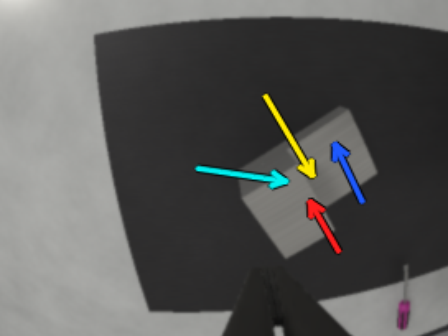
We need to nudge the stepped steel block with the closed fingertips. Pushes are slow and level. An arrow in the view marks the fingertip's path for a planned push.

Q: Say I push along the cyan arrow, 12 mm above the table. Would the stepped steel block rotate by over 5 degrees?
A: No

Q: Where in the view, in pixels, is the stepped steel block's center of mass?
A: (300, 185)
